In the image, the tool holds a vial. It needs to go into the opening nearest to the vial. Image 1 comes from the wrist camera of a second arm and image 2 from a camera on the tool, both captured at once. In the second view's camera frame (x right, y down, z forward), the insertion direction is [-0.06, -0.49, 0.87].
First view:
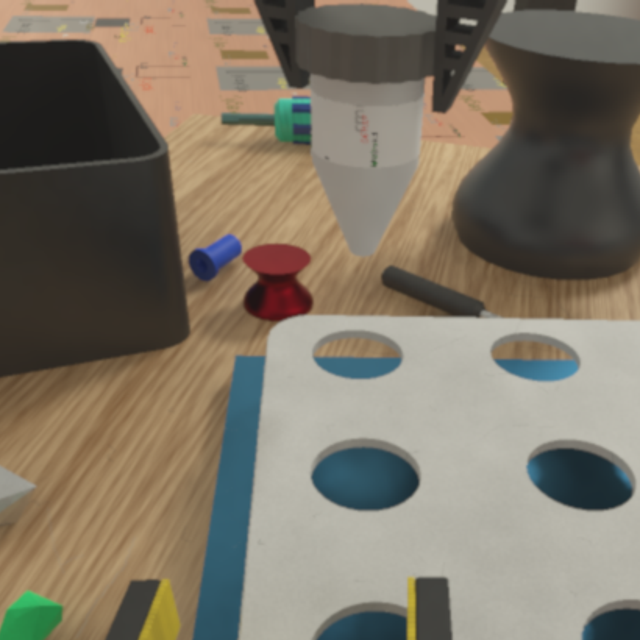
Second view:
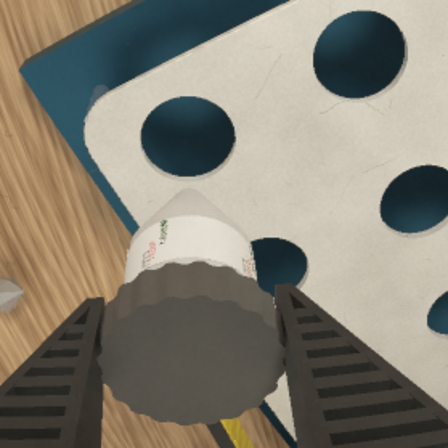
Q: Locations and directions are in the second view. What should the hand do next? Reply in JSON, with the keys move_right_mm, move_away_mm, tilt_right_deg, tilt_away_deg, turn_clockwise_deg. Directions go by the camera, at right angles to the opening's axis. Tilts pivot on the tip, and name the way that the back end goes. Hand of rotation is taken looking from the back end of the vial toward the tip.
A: {"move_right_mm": 0.0, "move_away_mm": 0.2, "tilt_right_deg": 0, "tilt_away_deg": 0, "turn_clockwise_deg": 0}
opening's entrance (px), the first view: (357, 353)
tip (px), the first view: (362, 250)
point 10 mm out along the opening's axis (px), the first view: (359, 323)
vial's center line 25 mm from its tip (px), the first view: (365, 153)
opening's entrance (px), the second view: (187, 140)
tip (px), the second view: (189, 199)
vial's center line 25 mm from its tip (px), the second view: (190, 265)
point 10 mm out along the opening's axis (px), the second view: (188, 157)
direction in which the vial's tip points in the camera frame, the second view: [-0.05, -0.49, 0.87]
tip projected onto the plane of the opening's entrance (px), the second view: (187, 139)
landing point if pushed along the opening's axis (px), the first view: (357, 353)
